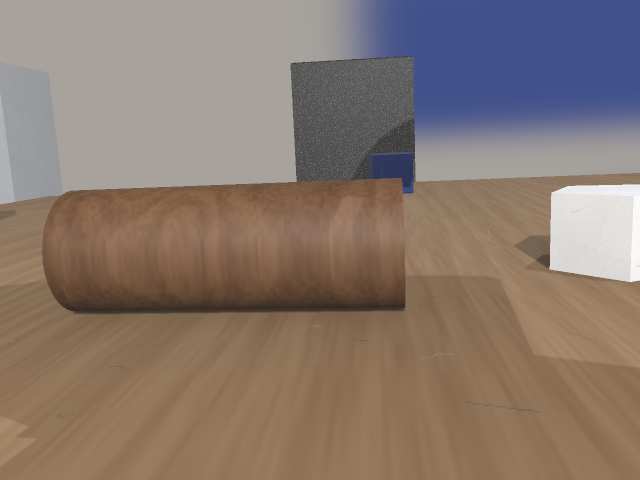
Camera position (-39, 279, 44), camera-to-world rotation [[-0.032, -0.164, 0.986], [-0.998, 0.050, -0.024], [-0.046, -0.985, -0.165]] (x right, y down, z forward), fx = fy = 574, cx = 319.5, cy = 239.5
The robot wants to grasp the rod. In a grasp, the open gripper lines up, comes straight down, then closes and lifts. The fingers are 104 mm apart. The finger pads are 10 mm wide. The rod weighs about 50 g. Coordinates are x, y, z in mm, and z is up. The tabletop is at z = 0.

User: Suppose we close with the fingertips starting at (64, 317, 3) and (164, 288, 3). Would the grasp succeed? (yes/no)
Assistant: yes
